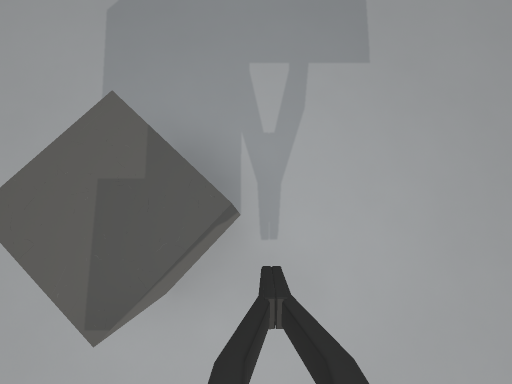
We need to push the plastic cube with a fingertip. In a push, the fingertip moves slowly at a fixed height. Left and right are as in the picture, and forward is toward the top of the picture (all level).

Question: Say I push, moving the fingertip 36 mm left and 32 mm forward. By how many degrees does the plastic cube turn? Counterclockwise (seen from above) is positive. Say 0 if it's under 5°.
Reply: 6
